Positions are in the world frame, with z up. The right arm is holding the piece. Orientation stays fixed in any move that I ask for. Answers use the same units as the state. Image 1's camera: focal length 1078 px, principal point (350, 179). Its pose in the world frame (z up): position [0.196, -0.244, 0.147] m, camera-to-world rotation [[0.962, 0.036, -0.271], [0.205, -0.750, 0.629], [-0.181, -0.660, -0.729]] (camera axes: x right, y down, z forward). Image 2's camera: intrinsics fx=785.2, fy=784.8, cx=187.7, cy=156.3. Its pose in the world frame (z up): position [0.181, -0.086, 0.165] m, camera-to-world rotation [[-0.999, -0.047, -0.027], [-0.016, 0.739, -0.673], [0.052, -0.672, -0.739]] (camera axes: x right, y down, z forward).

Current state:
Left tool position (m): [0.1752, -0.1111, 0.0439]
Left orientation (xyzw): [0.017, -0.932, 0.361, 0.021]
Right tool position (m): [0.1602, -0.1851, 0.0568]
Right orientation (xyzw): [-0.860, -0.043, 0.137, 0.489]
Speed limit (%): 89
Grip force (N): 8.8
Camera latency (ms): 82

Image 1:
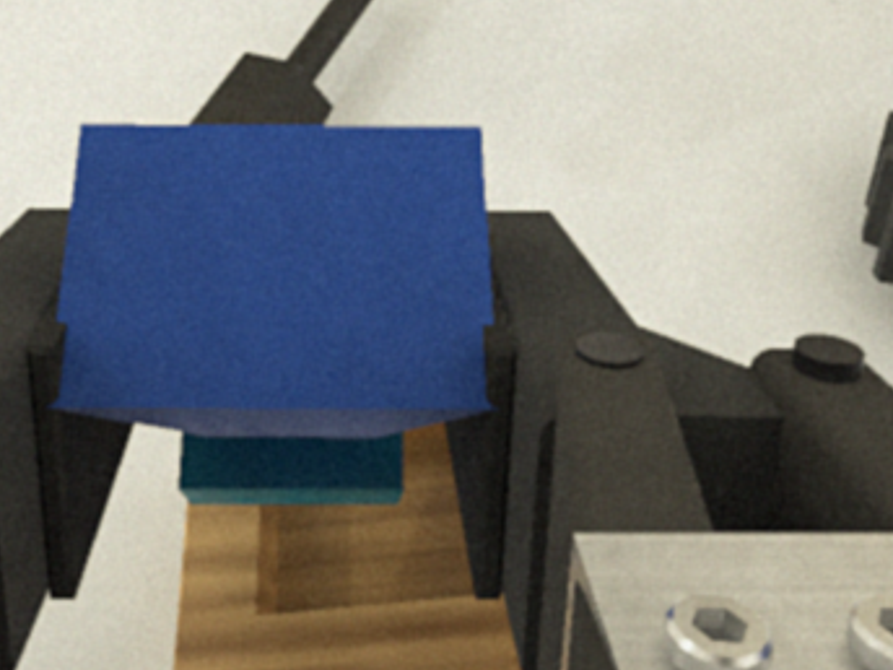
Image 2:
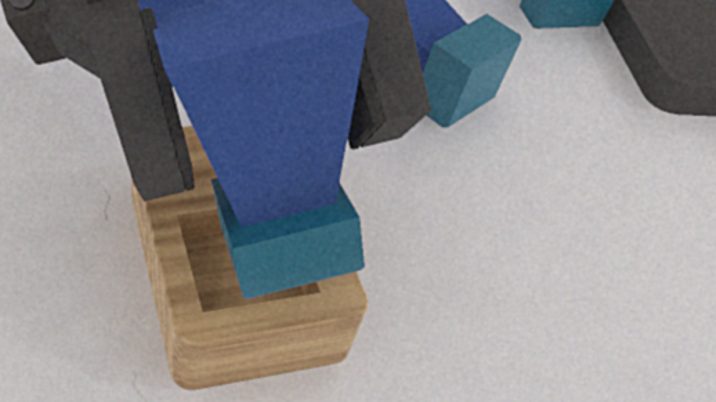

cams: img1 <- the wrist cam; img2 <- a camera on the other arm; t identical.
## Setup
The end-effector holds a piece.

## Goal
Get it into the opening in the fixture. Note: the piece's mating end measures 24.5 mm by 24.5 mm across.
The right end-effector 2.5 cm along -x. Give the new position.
[0.1352, -0.1851, 0.0568]

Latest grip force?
8.8 N

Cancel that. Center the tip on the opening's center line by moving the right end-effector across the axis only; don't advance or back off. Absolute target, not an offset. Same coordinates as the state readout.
[0.1678, -0.1917, 0.0568]
